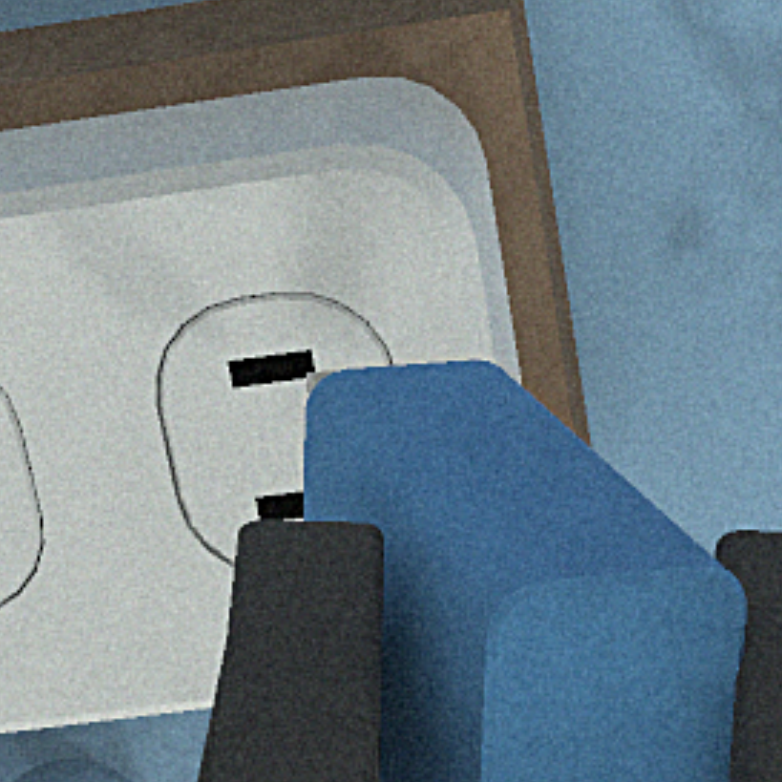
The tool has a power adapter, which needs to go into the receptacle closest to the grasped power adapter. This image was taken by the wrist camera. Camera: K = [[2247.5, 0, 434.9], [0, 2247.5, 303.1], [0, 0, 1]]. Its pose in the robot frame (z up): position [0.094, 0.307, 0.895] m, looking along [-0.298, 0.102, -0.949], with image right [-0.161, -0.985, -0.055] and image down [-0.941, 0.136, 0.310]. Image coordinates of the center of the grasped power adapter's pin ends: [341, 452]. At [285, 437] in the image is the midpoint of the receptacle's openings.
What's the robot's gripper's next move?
Swing the power adapter's back end 20 deg left and 7 deg away from the camera, pivoting on its tip. Turn it 11 deg counterclockwise, as seen from its back end. Move the power adapter 4.8 mm left and 4.8 mm away from the camera. Then guide it straight in.
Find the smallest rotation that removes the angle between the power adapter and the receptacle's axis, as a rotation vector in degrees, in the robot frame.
[-21, 2, 0]
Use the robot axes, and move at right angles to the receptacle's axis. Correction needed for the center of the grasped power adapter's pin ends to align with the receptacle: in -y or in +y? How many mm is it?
+y, 6.4 mm
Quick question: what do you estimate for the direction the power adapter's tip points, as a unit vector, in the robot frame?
[0.04, 0.36, -0.93]
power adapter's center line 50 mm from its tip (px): [565, 728]
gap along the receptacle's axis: 11.3 mm
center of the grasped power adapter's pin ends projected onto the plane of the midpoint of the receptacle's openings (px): [354, 402]
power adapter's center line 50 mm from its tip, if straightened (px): [261, 764]
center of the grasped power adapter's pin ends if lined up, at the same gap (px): [268, 488]
